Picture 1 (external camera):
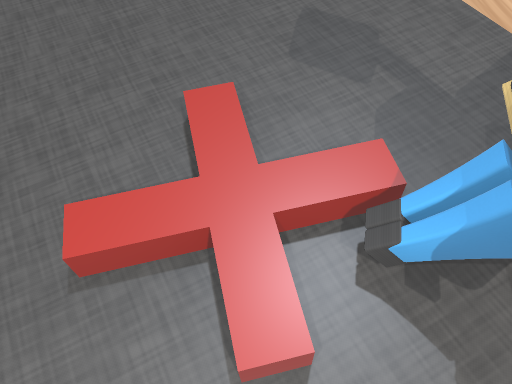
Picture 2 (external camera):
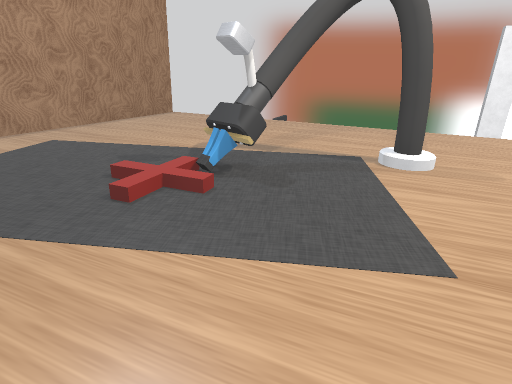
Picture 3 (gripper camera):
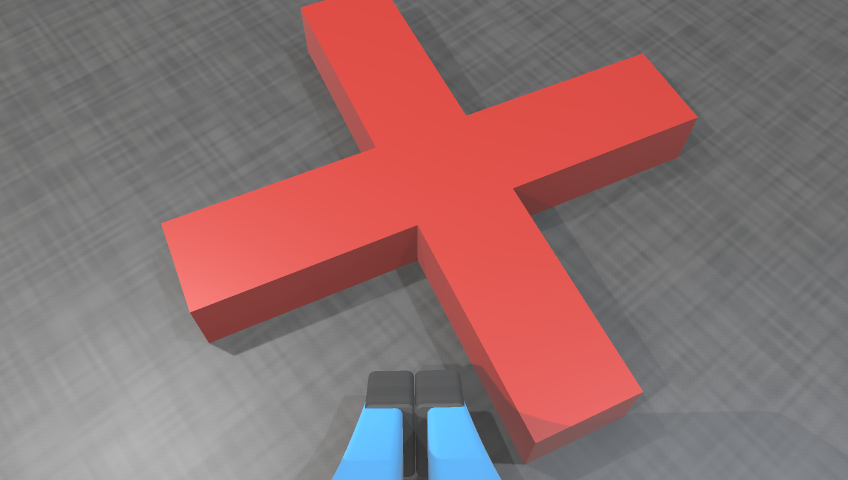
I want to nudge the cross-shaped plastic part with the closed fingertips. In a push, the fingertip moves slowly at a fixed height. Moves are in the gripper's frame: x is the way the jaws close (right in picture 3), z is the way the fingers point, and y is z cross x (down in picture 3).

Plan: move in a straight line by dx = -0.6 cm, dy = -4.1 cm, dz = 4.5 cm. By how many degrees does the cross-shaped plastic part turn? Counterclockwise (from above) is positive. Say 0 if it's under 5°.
-14

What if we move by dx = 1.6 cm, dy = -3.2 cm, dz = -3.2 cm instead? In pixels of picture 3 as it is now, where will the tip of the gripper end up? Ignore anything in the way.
(506, 329)

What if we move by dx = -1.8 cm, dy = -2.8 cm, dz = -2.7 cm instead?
(316, 338)

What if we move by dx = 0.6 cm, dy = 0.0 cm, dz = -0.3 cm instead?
(443, 410)

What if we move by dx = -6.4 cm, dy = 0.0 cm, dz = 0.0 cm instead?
(134, 408)

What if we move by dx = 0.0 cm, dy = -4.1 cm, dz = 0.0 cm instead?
(412, 229)

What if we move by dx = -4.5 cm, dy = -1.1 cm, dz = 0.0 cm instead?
(213, 365)
